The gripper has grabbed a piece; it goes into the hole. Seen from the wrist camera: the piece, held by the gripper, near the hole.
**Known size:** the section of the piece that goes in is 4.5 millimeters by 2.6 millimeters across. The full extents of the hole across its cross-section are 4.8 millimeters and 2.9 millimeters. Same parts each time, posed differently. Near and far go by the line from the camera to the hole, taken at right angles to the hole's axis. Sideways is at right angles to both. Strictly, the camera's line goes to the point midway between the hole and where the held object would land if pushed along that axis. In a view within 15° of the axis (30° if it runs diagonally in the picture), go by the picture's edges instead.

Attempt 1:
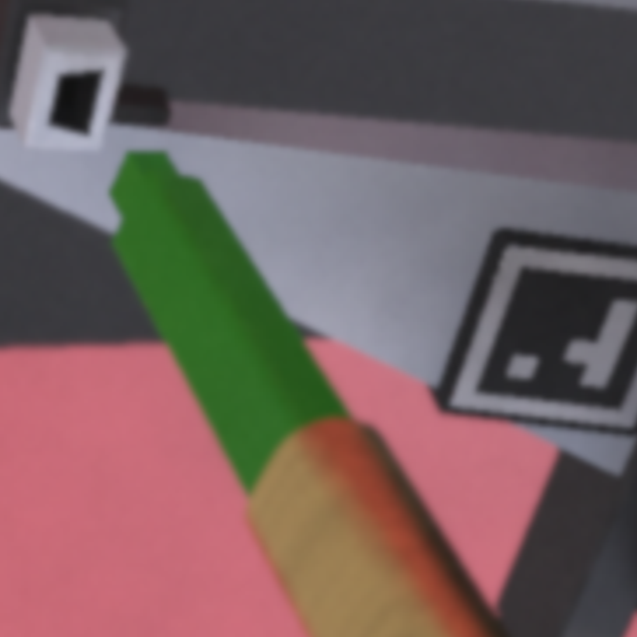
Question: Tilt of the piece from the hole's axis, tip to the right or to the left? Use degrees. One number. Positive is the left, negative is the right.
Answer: 1

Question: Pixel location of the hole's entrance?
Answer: [74, 101]

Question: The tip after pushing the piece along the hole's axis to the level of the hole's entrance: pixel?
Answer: [109, 127]

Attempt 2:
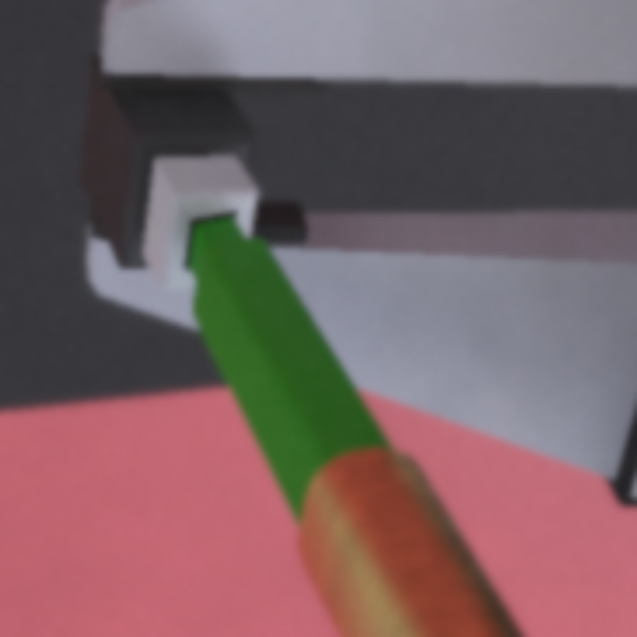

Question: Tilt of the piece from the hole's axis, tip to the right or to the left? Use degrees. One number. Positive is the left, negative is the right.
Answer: 0

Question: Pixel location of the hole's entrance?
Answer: [209, 244]

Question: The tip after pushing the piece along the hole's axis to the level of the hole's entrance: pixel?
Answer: [209, 244]

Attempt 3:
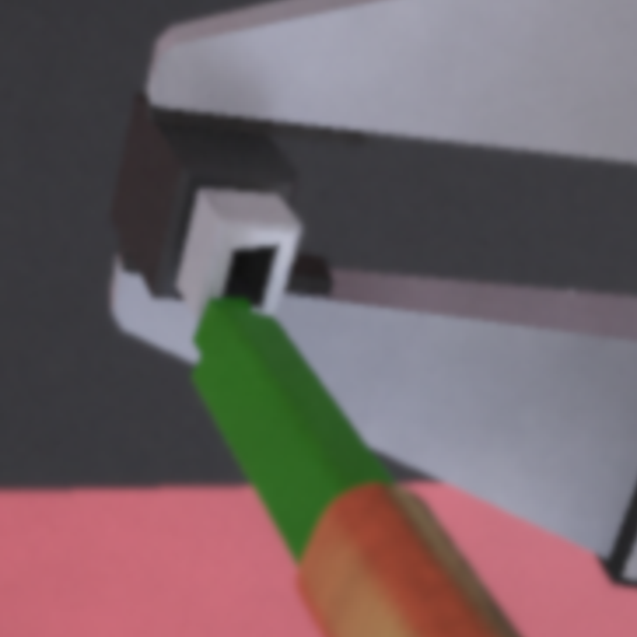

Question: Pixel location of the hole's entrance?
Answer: [248, 275]

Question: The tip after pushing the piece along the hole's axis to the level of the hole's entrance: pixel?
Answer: [215, 320]

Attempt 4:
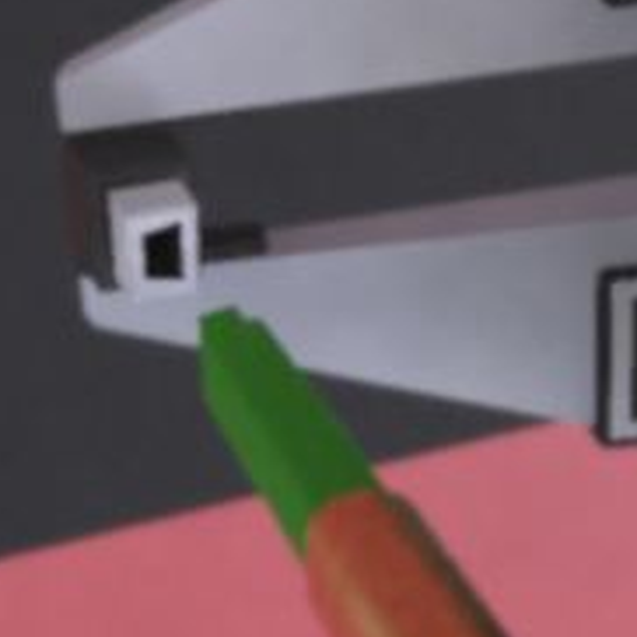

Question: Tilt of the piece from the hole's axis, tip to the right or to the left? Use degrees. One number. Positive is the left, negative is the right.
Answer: 0

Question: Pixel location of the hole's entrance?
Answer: [163, 254]

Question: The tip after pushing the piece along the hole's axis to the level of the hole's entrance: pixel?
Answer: [164, 253]

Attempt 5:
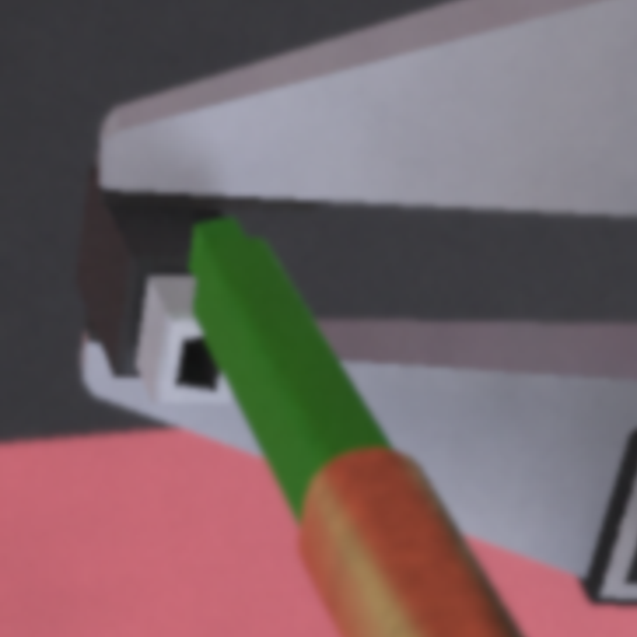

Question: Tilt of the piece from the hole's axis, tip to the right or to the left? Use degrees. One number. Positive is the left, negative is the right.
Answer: 0

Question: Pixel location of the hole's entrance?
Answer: [200, 362]

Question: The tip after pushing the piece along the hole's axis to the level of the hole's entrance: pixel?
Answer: [209, 244]

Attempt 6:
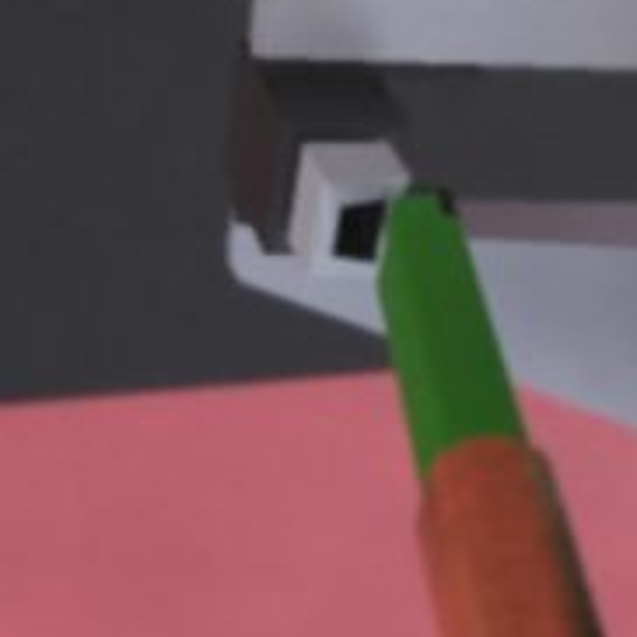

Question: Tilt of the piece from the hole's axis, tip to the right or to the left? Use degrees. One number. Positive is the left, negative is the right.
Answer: -8

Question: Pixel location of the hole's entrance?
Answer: [358, 231]

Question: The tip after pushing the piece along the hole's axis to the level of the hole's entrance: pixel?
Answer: [407, 217]

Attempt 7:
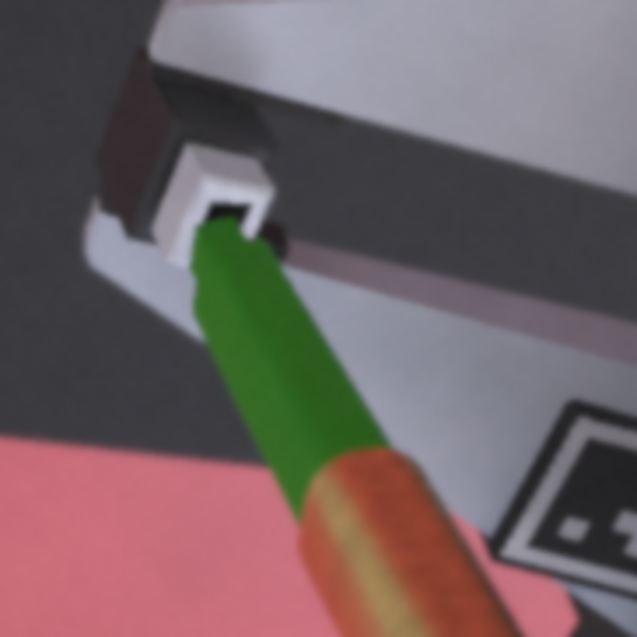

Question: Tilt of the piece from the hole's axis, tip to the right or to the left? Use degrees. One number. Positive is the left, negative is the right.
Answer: 1

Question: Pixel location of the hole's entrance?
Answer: [220, 228]

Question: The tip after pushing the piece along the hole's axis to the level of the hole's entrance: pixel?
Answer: [177, 179]
